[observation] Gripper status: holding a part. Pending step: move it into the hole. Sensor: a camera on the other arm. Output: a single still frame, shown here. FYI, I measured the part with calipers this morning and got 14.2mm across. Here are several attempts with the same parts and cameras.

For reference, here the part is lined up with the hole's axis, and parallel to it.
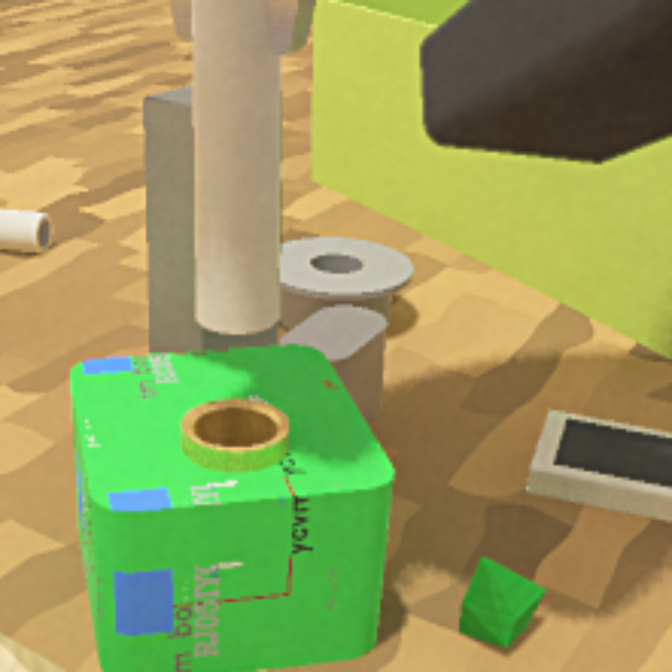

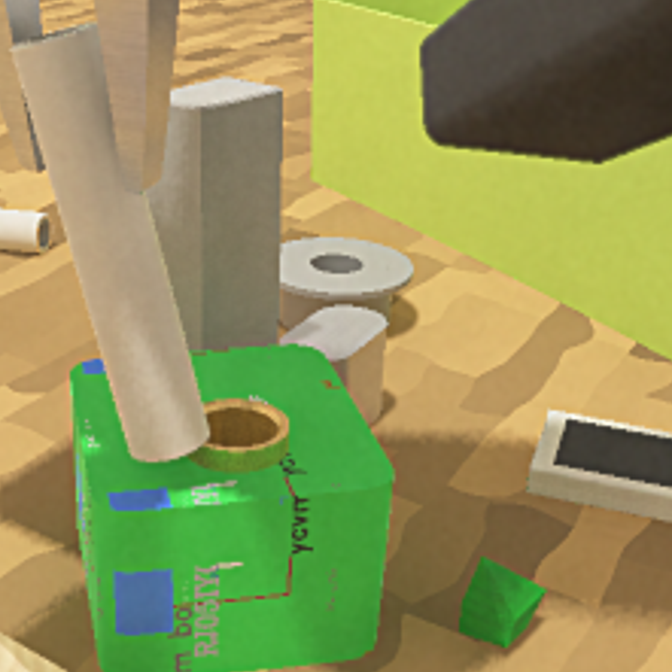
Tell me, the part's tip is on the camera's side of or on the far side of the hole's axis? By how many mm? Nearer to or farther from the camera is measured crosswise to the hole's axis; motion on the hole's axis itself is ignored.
Camera's side, 10.5 mm
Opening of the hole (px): (235, 423)
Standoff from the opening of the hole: 2.3 mm
